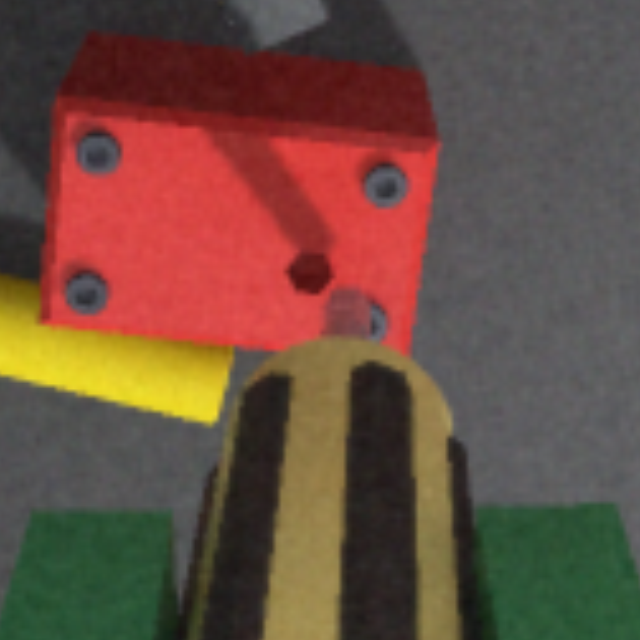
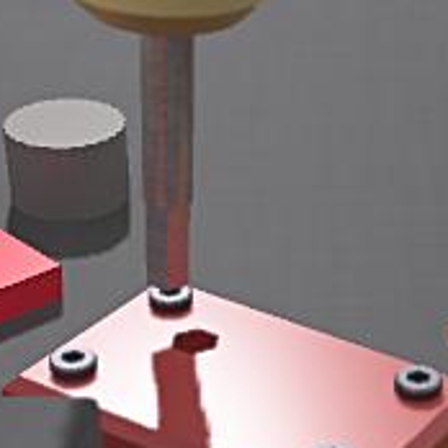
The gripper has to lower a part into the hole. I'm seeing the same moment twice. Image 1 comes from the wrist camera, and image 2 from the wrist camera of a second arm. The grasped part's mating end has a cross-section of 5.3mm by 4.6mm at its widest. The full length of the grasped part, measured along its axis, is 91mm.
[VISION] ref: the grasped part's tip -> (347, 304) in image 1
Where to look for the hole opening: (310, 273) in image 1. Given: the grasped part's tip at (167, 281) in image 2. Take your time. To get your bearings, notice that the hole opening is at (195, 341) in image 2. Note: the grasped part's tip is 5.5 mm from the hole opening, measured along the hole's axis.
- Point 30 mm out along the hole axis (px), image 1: (309, 378)
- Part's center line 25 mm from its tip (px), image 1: (341, 401)
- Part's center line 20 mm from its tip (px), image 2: (167, 109)
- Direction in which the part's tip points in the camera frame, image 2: [-0.07, 0.82, 0.56]
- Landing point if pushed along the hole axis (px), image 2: (170, 324)
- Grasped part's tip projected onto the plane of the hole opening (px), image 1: (346, 287)

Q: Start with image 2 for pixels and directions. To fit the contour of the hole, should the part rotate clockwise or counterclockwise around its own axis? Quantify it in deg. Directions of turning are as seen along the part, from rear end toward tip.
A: Clockwise, 7°

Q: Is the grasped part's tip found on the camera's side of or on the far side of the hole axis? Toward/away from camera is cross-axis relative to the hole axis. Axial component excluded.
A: Far side

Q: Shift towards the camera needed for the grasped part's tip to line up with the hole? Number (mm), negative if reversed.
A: 3.7

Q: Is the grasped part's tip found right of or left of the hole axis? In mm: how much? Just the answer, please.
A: Left, 2.6 mm

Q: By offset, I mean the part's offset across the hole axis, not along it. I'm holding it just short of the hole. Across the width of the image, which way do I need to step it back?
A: To the right.
